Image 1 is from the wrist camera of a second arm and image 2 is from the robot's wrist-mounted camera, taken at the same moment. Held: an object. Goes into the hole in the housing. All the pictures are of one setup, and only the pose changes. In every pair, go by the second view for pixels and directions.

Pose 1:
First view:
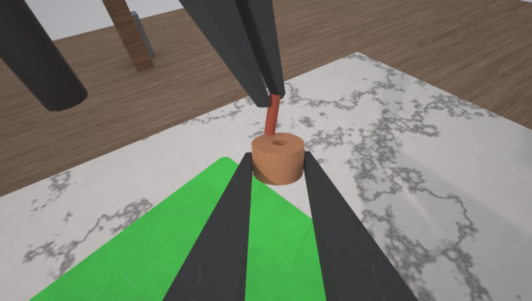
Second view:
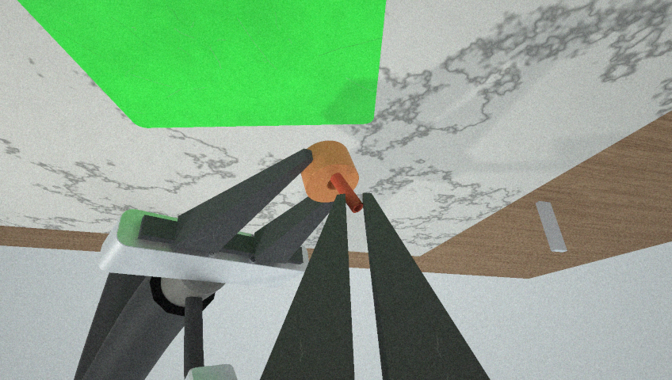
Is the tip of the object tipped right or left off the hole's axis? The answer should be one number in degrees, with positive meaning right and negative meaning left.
-12

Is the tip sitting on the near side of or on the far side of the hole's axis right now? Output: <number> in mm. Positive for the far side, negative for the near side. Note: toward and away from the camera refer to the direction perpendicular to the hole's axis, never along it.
-8.5

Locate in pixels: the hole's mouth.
(335, 184)

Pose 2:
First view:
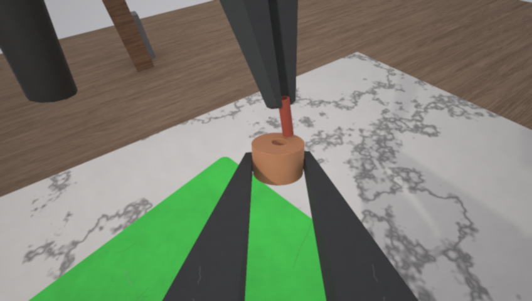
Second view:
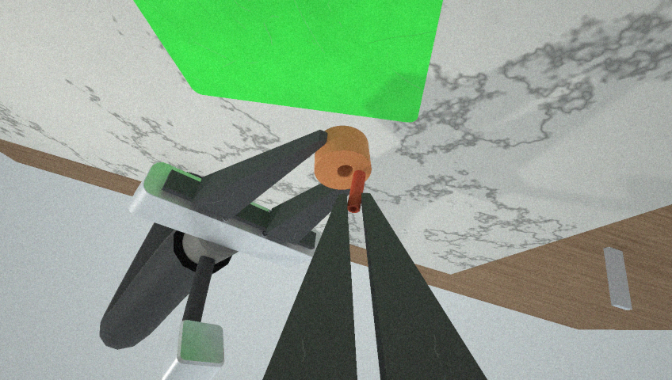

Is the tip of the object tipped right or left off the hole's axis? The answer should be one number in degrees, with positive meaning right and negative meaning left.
12

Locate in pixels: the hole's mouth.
(345, 171)

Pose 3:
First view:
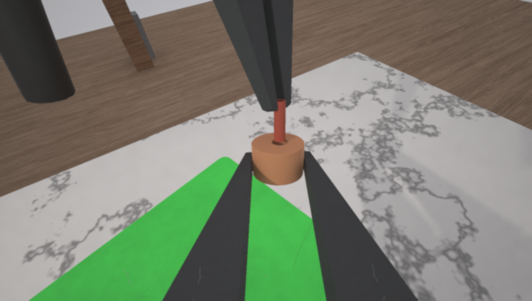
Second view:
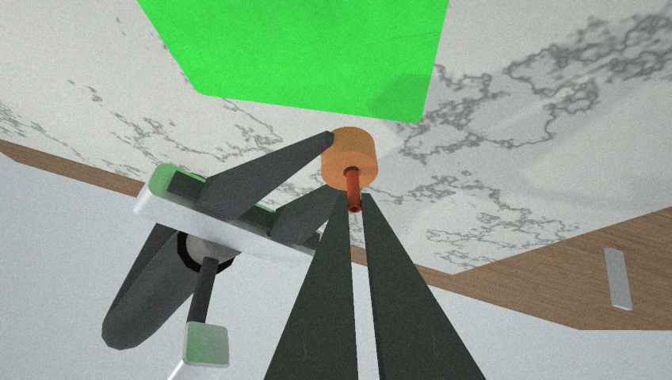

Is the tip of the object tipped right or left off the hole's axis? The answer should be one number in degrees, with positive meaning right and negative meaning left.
0

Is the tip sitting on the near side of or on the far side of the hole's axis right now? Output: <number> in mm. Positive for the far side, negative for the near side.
0.0

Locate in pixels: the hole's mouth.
(352, 172)

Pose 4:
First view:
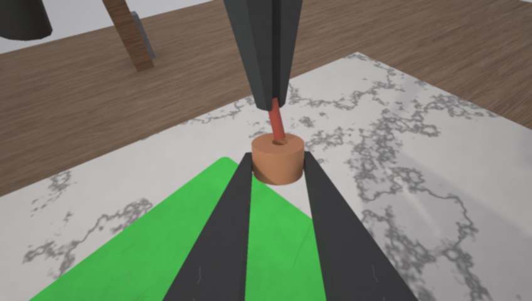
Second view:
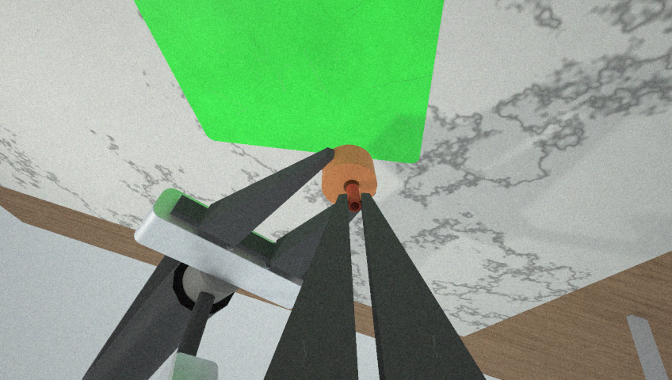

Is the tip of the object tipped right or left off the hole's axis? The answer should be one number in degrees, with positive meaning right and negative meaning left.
-1

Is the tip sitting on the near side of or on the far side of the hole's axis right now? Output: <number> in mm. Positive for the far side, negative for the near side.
0.1

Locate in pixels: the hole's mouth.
(351, 186)

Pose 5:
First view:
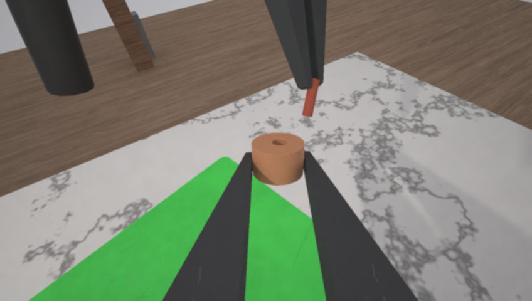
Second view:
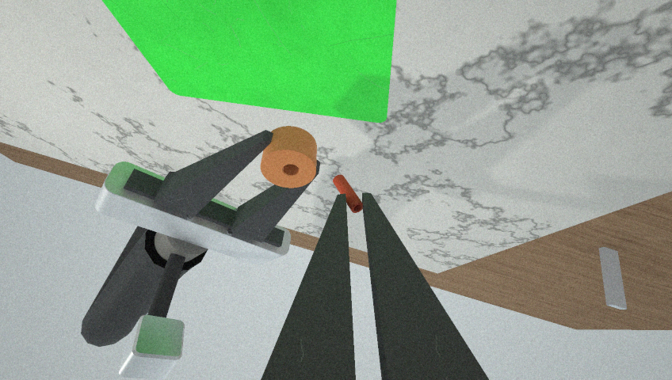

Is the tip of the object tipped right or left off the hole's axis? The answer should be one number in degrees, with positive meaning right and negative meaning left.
-22

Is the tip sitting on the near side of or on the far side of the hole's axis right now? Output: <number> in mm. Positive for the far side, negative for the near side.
-4.1

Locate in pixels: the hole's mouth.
(291, 170)

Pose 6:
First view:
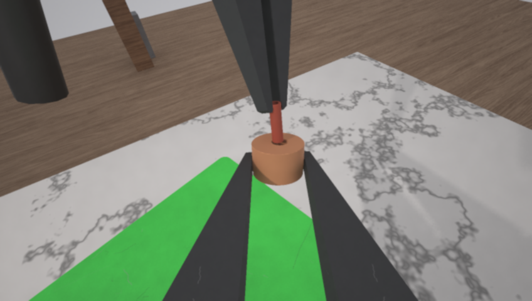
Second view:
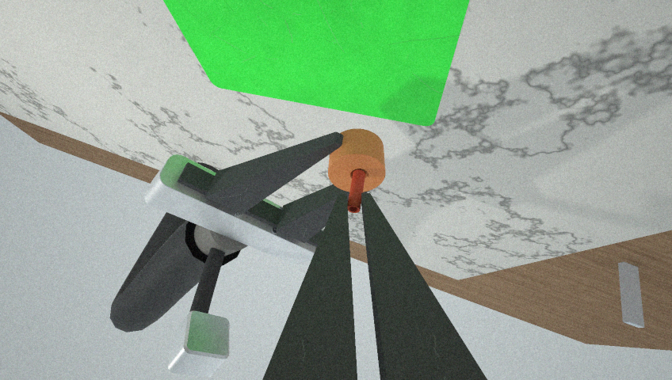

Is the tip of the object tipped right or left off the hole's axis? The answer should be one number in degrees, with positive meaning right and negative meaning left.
7

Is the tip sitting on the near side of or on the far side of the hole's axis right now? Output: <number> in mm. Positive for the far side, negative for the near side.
-1.4

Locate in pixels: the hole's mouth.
(359, 174)
